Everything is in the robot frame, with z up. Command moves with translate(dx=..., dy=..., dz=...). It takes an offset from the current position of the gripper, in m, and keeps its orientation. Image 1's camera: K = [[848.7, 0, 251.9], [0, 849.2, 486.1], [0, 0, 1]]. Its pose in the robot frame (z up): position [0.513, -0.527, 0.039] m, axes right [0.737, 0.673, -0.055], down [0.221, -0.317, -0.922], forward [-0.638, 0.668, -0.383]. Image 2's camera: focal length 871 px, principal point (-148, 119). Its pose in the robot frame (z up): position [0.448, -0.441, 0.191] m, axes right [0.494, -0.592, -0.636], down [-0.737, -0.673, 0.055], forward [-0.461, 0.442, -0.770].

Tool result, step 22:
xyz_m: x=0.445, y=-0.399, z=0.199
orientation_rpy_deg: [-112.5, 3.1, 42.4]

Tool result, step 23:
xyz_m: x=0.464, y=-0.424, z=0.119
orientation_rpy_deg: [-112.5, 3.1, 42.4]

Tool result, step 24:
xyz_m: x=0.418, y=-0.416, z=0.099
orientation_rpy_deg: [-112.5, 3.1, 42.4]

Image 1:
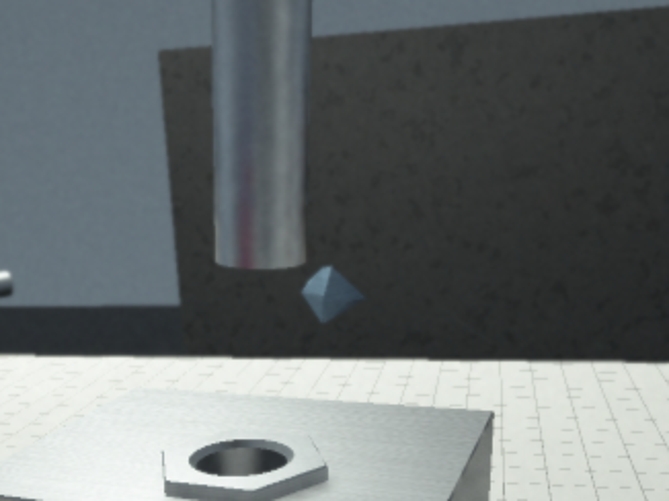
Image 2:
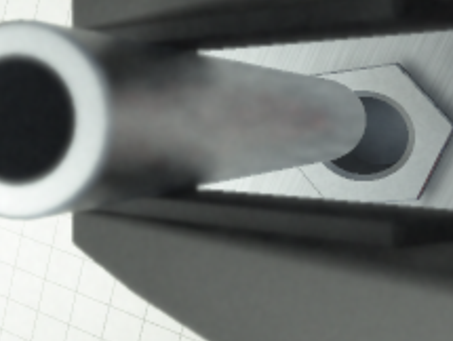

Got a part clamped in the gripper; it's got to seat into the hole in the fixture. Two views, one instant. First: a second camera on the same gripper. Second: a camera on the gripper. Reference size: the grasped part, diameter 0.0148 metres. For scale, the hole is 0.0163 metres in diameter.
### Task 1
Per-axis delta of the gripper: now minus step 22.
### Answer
x=-0.027, y=-0.017, z=-0.100
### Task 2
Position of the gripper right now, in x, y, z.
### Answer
x=0.418, y=-0.416, z=0.099
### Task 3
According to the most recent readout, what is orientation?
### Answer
[-112.5, 3.1, 42.4]
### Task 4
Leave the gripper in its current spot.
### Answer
translate(dx=0.000, dy=0.000, dz=0.000)
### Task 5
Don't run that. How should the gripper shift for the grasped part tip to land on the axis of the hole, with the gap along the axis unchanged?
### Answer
translate(dx=-0.003, dy=-0.004, dz=0.000)
